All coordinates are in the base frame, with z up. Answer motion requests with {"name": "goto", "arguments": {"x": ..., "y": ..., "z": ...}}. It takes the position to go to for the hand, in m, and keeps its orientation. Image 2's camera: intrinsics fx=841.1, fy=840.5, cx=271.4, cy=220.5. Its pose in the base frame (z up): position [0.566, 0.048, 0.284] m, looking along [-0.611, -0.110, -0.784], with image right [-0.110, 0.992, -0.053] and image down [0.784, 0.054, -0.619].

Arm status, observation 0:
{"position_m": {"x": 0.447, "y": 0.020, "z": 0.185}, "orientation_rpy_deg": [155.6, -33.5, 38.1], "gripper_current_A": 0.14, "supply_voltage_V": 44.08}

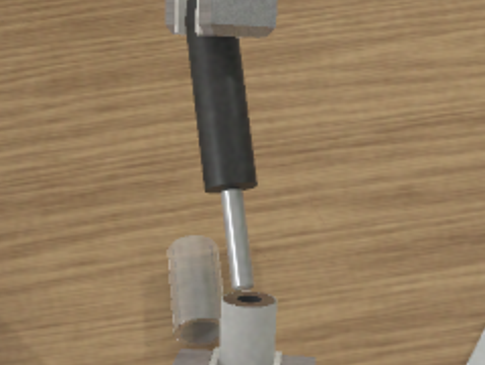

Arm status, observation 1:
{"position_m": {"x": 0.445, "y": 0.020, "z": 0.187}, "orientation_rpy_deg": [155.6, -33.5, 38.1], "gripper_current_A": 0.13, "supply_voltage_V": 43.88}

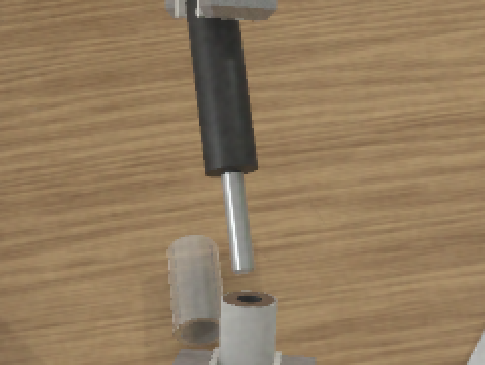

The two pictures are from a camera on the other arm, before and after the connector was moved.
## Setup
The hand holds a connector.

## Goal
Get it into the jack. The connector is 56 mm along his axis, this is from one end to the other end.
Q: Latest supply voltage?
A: 43.88 V

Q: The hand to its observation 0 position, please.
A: {"name": "goto", "arguments": {"x": 0.447, "y": 0.020, "z": 0.185}}

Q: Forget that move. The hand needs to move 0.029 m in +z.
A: {"name": "goto", "arguments": {"x": 0.445, "y": 0.020, "z": 0.216}}
